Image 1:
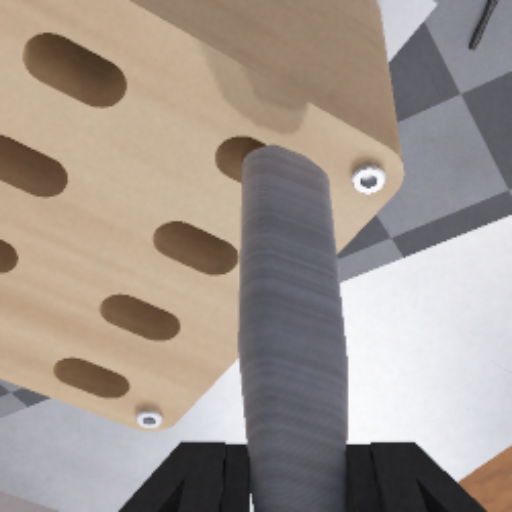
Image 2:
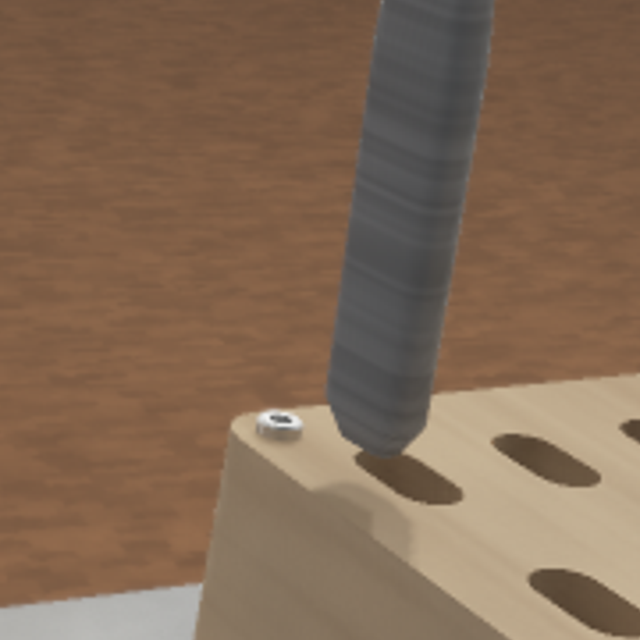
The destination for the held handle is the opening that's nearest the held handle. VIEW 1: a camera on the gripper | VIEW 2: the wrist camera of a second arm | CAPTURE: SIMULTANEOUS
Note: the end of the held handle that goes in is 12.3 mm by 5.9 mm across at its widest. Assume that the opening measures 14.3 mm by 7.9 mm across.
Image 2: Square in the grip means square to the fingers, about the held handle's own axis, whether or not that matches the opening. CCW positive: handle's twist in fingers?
-23°

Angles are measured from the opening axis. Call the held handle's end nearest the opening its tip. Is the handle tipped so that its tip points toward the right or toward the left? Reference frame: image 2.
Its tip points toward the right.

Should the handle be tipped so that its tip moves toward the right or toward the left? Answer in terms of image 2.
Its tip should move toward the left.

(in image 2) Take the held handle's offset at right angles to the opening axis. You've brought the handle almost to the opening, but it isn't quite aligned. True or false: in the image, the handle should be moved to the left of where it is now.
False

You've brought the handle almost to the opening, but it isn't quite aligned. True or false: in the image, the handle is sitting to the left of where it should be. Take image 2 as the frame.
True

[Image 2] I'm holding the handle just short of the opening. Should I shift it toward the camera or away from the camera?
I should shift it away from the camera.

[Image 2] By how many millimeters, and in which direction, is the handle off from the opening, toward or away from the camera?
3.7 mm toward the camera

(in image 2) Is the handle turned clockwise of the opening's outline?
No.

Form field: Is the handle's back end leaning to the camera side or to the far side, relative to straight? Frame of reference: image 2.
The back end leans 7° to the camera side.

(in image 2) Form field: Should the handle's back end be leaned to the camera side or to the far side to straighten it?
The back end should be leaned 7° to the far side.
